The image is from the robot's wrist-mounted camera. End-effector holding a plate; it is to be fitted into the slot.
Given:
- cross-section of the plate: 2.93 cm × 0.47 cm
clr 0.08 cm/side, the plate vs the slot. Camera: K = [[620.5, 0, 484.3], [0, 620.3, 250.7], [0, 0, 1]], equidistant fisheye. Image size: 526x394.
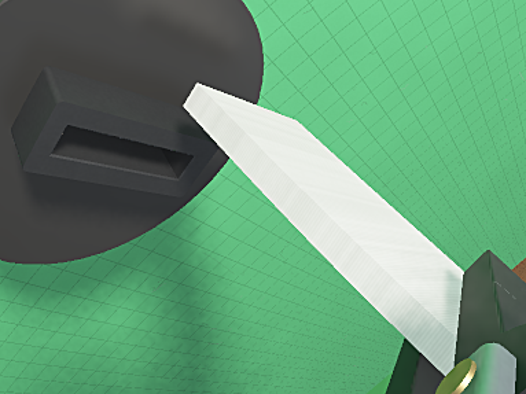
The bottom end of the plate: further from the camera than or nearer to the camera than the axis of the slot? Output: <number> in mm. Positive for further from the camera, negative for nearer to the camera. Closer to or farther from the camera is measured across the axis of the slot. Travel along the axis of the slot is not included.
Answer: 5.0

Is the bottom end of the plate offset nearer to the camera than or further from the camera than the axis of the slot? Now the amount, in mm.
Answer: Further, 5.0 mm

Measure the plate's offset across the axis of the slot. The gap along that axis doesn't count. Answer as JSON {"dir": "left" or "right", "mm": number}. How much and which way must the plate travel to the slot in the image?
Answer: {"dir": "left", "mm": 22.8}

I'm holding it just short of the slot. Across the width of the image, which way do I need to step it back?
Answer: To the left.

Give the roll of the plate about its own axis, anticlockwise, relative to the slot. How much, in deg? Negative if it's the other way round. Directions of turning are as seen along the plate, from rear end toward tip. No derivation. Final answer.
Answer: 0

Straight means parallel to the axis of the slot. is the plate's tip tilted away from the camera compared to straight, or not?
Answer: yes

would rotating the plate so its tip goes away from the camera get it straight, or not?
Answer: no

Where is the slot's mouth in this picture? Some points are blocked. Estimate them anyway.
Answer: x=127, y=155

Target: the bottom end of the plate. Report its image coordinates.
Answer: x=244, y=113

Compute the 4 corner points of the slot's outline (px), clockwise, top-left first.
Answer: x=67, y=126, x=195, y=156, x=178, y=179, x=51, y=155

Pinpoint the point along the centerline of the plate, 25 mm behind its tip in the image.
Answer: x=322, y=189

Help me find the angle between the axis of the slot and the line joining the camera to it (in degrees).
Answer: 48°

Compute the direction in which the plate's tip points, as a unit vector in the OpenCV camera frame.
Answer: [-0.72, -0.63, 0.30]

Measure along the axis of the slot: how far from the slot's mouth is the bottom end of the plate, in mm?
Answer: 3.1 mm

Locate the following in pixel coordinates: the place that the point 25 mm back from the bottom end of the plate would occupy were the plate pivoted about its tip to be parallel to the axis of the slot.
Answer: x=310, y=204

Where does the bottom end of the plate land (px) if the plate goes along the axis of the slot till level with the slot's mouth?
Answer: x=237, y=103

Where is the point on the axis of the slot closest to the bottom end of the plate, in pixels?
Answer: x=133, y=166

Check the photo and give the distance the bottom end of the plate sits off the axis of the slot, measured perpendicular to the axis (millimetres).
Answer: 23.3 mm

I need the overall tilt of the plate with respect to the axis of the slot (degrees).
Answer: 8°
